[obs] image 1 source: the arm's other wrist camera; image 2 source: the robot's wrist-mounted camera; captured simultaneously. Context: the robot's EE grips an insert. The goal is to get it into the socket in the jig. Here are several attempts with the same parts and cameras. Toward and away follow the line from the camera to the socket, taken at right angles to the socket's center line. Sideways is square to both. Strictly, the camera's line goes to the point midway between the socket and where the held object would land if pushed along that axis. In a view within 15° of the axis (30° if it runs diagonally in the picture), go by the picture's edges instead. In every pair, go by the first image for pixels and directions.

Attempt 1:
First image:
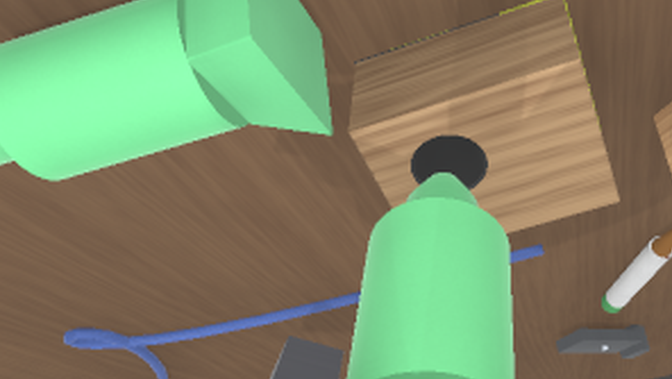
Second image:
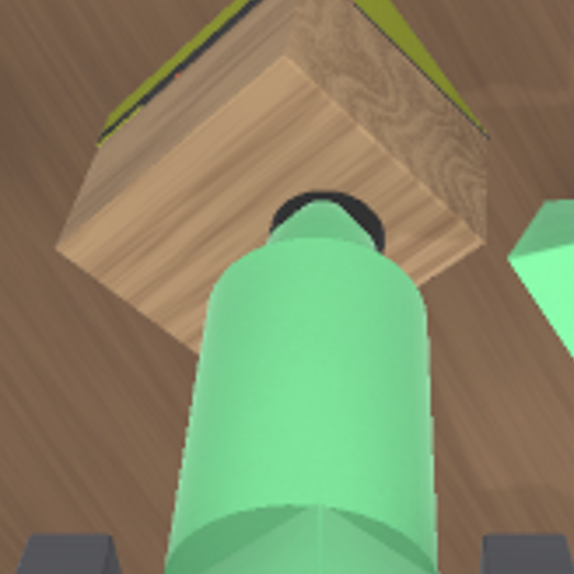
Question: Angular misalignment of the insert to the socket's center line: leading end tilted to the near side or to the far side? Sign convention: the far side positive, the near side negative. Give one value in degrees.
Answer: 2
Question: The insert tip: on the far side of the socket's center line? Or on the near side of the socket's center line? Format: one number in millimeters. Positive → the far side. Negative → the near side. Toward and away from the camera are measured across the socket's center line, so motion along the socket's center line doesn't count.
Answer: 4
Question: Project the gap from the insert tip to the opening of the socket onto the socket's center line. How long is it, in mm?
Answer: 2 mm

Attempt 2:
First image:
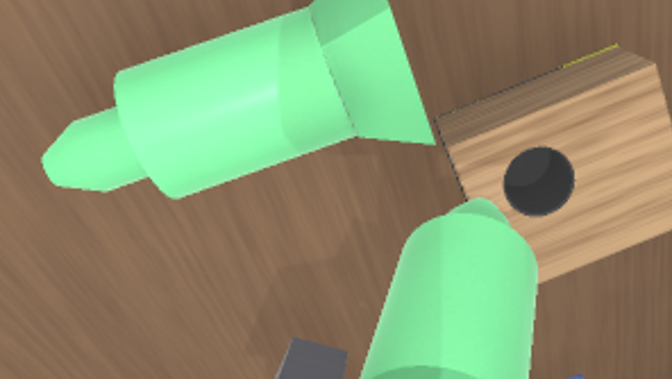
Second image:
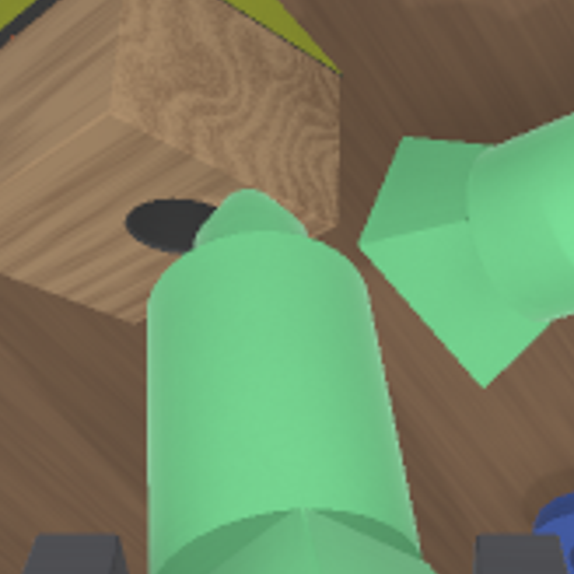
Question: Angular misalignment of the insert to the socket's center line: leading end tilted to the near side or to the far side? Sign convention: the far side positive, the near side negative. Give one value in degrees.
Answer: -5
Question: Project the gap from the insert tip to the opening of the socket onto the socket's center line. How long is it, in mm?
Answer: 3 mm

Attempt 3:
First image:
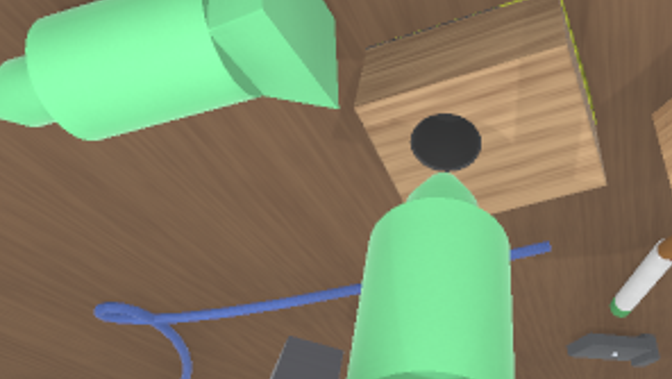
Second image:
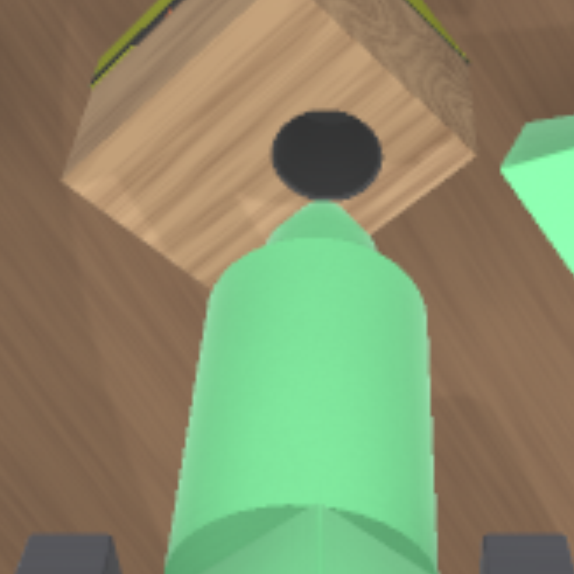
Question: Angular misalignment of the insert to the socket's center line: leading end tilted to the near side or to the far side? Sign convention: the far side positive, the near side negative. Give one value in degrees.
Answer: 0
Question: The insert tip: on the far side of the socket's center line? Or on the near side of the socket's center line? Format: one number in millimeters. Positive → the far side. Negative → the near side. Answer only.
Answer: 0
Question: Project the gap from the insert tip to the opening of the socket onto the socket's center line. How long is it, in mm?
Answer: 16 mm
